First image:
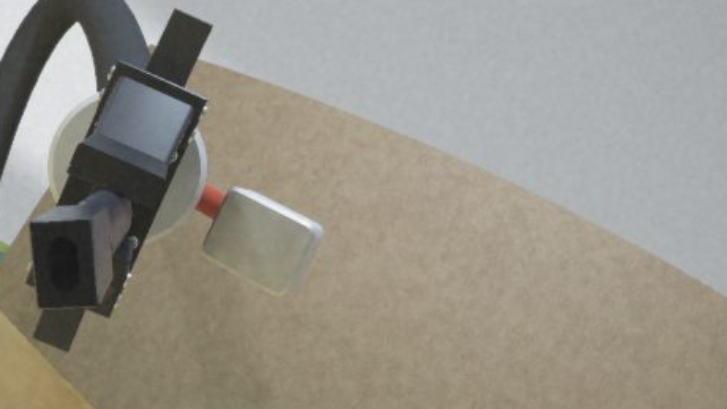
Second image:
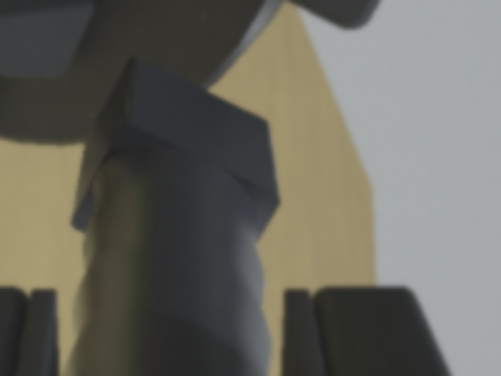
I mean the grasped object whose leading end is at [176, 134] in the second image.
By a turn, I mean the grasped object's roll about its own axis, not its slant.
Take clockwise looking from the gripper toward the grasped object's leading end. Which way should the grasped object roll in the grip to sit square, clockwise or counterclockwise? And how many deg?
counterclockwise, 27°
